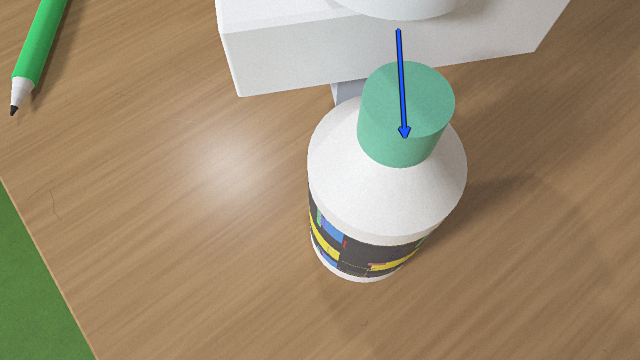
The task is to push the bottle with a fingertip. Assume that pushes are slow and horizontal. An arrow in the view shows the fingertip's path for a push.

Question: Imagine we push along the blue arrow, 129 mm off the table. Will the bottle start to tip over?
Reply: Yes
